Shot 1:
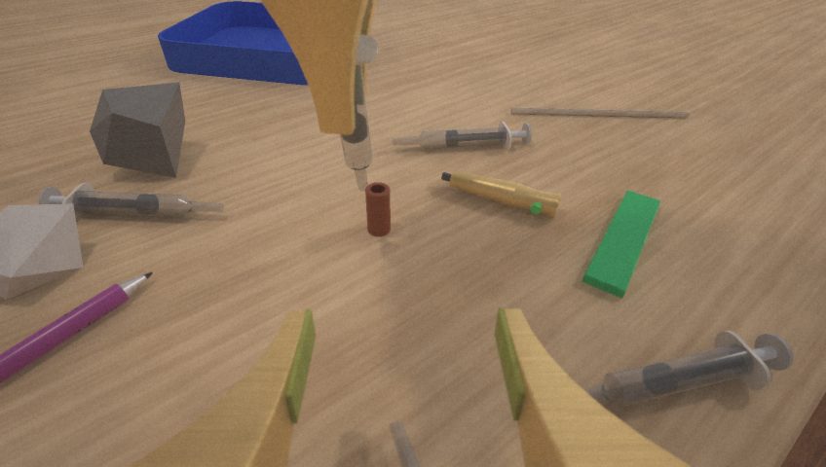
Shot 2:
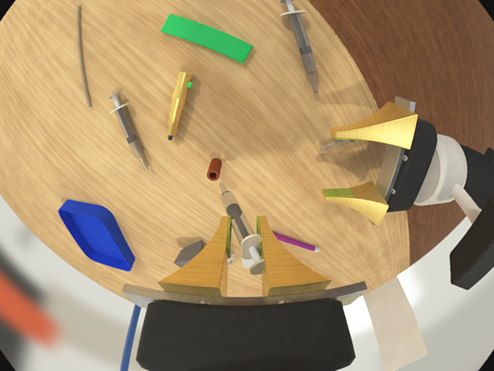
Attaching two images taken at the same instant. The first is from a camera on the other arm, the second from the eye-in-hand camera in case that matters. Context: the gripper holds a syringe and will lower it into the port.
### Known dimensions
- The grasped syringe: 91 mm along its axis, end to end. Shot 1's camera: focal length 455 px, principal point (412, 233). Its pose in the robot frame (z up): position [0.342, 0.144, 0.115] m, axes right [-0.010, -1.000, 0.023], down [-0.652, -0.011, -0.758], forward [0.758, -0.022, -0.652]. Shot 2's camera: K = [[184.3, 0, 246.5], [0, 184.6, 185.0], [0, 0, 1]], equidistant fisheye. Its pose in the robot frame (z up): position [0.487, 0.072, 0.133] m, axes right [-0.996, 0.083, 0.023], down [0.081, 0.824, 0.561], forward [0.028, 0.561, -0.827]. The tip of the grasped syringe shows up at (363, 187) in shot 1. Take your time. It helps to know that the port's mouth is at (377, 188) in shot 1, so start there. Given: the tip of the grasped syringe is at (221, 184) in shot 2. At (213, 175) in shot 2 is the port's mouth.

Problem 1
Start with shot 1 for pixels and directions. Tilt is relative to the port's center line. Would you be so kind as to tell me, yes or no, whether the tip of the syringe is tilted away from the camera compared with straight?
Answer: Yes
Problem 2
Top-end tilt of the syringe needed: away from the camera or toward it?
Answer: The top end needs tilting 19° away from the camera.
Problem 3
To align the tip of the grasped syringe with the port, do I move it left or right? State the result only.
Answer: Right
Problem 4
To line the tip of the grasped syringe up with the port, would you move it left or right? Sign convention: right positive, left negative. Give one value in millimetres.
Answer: 6.8
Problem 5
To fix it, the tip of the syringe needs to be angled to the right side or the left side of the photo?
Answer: It needs to be angled to the left side.
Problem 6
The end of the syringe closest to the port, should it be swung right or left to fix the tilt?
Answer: It should be swung left.
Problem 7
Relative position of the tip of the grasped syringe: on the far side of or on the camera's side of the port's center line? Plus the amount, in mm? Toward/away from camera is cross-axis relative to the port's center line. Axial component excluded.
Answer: 7.0 mm to the camera's side
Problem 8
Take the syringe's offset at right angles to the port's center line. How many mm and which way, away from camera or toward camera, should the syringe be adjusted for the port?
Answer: 7.0 mm away from the camera.
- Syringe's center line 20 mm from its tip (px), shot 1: (358, 159)
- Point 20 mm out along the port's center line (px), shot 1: (376, 152)
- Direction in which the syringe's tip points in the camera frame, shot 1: [0.00, 0.50, 0.86]
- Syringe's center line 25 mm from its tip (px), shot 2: (228, 200)
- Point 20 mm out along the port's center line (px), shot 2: (209, 188)
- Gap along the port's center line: 6.0 mm
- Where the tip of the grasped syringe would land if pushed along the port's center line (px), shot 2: (222, 180)
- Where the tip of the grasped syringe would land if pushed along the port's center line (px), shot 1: (363, 197)
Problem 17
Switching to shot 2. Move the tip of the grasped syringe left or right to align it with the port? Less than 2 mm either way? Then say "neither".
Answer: Left
